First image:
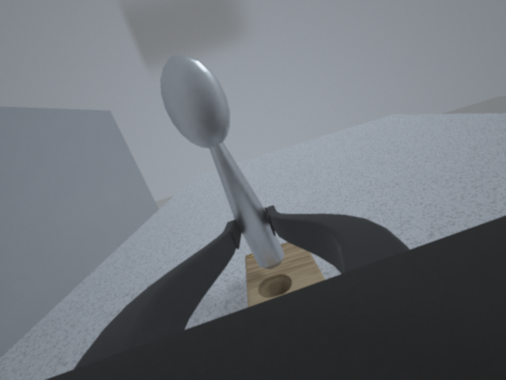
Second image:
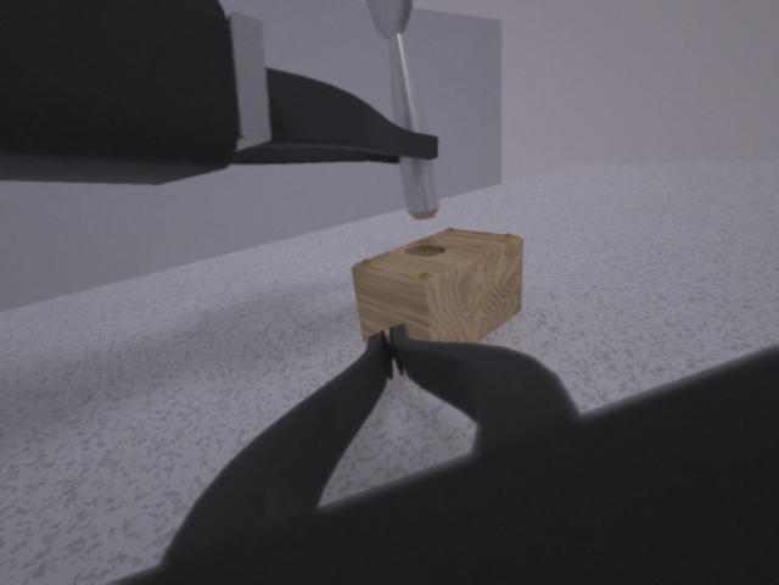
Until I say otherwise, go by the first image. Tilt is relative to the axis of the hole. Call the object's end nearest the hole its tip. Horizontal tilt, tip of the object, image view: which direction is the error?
Right
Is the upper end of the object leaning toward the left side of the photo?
Yes
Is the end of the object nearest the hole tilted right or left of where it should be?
right
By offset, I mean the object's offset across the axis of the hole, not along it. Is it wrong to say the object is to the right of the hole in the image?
No
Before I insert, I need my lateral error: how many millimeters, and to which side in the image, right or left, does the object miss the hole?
3.6 mm, right
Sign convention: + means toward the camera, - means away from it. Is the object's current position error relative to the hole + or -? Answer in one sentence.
The error is +.
